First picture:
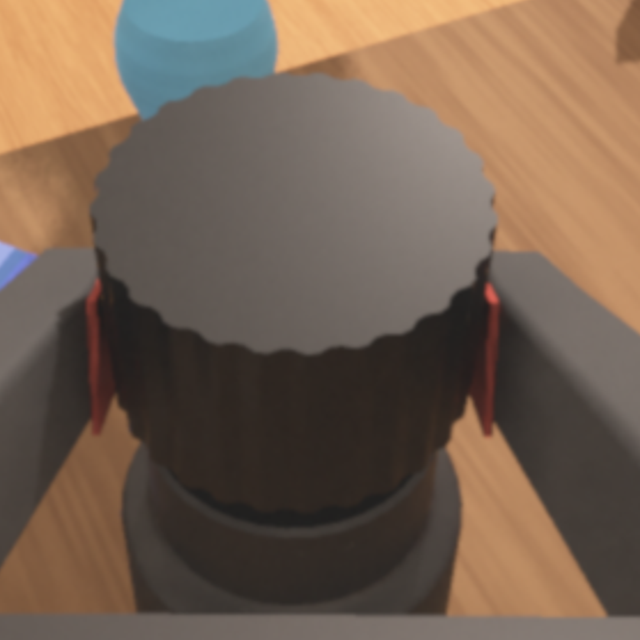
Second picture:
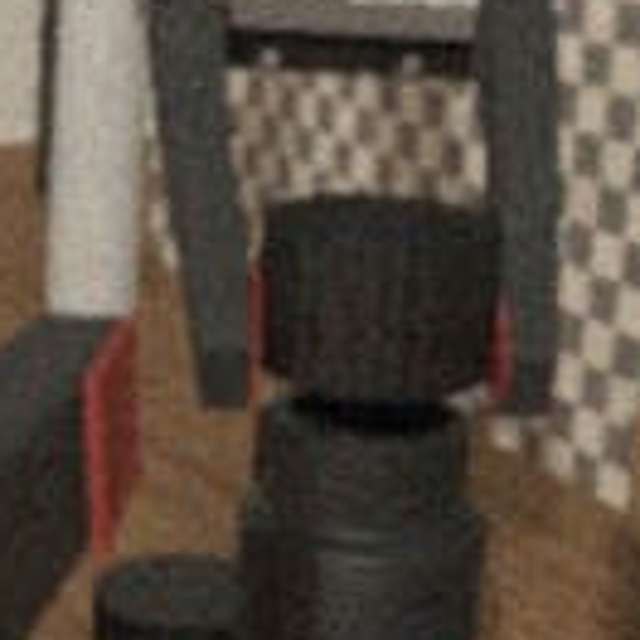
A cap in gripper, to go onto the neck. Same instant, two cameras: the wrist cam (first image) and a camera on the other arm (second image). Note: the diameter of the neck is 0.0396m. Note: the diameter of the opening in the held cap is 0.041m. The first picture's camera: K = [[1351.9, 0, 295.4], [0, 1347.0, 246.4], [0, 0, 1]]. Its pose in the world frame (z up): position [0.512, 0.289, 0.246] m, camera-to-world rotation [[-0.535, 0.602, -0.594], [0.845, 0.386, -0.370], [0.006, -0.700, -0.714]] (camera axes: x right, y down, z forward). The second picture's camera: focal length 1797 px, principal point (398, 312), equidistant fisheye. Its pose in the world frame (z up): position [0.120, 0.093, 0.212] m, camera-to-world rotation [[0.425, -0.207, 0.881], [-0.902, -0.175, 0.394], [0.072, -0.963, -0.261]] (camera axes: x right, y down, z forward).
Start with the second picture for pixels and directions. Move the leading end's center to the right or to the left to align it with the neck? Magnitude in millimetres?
0.0 mm
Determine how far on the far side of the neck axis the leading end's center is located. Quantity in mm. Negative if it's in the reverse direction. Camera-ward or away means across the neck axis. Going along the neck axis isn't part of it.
0.2
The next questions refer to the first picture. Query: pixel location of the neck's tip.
(292, 405)
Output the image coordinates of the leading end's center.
(292, 361)
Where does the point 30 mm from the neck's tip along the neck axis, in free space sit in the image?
(293, 247)
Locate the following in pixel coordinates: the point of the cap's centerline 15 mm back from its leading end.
(293, 281)
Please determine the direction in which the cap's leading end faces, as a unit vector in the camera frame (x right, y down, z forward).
[-0.01, 0.70, 0.71]
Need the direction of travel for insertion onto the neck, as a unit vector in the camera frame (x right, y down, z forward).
[-0.01, 0.70, 0.71]
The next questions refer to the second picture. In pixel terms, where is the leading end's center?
(373, 364)
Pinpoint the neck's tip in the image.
(370, 411)
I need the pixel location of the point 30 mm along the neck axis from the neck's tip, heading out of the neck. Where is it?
(380, 260)
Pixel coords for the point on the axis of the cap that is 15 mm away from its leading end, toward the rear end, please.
(378, 288)
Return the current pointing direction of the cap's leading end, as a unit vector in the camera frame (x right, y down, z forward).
[-0.07, 0.96, 0.26]
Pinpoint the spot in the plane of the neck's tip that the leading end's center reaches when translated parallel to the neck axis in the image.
(370, 411)
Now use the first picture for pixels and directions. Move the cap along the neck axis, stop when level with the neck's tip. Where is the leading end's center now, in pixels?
(292, 406)
